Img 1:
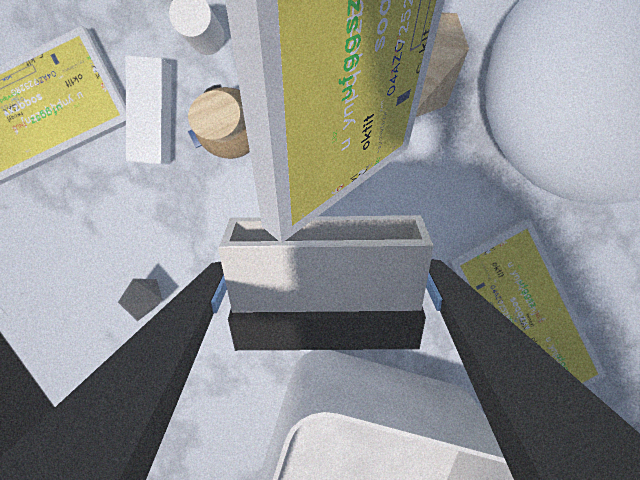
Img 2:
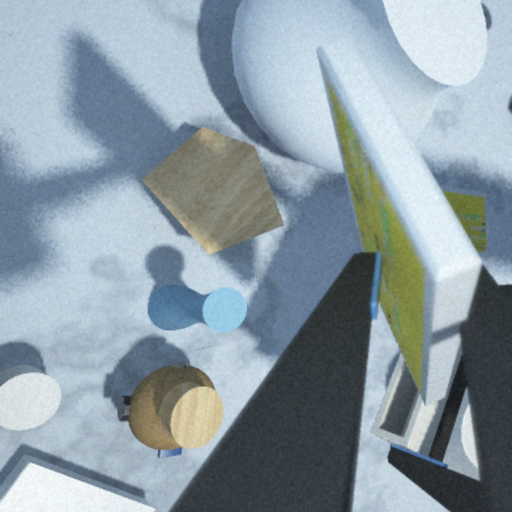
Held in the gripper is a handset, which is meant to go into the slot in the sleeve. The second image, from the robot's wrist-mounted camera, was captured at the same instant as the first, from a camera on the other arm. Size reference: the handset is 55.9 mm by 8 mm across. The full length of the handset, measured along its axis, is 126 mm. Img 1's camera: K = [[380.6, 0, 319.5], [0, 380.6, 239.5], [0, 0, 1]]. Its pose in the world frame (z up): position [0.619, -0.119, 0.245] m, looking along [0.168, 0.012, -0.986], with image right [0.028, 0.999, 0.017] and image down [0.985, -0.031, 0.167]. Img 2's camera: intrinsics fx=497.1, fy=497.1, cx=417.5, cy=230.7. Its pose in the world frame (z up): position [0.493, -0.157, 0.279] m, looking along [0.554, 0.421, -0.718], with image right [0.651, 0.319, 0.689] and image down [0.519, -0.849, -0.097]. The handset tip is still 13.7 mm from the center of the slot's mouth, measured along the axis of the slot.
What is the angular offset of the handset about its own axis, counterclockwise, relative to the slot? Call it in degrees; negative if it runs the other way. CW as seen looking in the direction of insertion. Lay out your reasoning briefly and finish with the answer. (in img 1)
Across its leading end, its midline runs from (334, 182) to (348, 191)
Matched to the slot, that would run from (341, 180) to (341, 193)
So it's rolled about 46° counterclockwise
Answer: 46
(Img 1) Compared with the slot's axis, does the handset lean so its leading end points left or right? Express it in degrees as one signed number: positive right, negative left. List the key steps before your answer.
Leading end at (341, 186)
30 mm back along its center line: (348, 98)
If it were straight, that would be at (342, 83)
The difference has a component of 5.2 px right
At about 3.97 px/mm, that's 5.2 / 3.97 = 1.3 mm
Its tail end leans asin(1.3 / 30) = 2° that way, so its leading end points left
Answer: -2
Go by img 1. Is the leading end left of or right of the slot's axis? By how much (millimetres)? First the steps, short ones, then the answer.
Leading end at (341, 186), slot at (325, 230)
Gap along the axis ≈ 13.7 mm
Pushed straight in, it lands at (340, 224)
Its miss has a component of 15.3 px right
Scale that way ≈ 3.09 px/mm
Offset = 15.3 / 3.09 = 5.0 mm
Answer: Right, 5.0 mm
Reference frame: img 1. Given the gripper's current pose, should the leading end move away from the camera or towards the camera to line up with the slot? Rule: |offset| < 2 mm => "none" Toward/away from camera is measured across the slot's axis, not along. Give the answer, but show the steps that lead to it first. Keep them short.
Img 1: leading end at (341, 186), slot at (325, 230)
Img 2: leading end at (404, 336), slot at (417, 360)
Let g be the gap along the axis, d the offset away from img 1's camera, and s the offset to the right in img 1
s ≈ 5.0 mm
In img 1 it looks 13.1 mm out along the axis: 0.83 g + 0.55 d - 0.01 s = 13.1
In img 2 it looks 10.2 mm out along the axis: 0.41 g + 0.83 d + 0.38 s = 10.2
Solving: g = 13.7 mm, d = 3.2 mm
Answer: Towards
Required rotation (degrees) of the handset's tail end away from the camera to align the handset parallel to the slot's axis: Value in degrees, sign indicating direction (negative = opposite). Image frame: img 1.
17
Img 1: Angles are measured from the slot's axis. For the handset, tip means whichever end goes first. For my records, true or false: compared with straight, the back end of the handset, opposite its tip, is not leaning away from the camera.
True
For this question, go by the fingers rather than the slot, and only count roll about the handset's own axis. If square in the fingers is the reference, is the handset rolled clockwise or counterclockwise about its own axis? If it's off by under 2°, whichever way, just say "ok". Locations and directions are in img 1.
Counterclockwise
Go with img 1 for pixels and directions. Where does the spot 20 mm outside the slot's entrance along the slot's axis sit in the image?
(324, 172)
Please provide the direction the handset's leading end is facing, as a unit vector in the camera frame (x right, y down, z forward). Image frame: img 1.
[-0.02, 0.61, 0.79]
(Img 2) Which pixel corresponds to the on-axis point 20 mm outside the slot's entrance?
(401, 345)
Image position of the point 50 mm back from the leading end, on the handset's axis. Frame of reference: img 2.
(400, 291)
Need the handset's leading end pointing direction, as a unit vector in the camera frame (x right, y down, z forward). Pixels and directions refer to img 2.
[0.00, 0.47, 0.88]
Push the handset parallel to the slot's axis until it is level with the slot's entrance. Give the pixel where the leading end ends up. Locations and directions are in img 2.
(414, 347)
